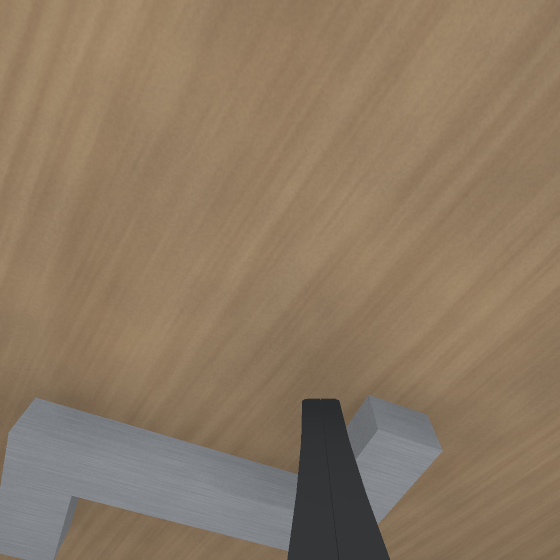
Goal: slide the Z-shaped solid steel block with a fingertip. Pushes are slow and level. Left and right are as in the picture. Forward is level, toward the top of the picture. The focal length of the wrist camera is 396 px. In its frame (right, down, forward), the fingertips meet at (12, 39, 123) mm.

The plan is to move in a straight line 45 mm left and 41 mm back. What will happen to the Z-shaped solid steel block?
It slides along with almost no turn.
